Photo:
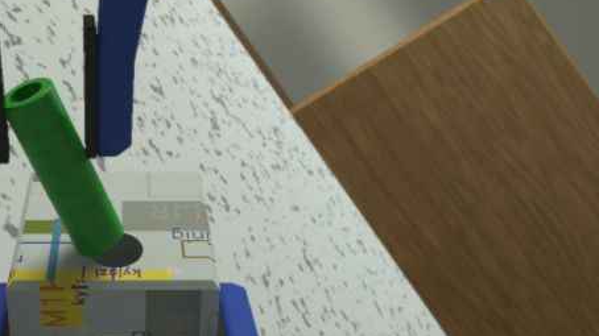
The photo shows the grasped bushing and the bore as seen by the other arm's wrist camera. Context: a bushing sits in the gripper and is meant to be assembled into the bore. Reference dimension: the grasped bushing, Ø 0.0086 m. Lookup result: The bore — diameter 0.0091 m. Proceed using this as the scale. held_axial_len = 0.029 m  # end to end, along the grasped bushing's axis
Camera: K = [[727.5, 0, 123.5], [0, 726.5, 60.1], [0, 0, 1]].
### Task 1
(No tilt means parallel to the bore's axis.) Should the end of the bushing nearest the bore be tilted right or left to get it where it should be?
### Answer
left

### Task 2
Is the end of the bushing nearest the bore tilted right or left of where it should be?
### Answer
right

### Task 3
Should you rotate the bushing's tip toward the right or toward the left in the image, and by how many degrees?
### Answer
Toward the left, 22°

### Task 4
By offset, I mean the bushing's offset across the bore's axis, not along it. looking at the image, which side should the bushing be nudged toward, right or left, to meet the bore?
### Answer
right

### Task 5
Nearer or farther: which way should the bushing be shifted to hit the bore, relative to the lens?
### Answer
Nearer

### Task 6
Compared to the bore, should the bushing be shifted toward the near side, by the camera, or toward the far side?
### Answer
Toward the near side, 1 mm.
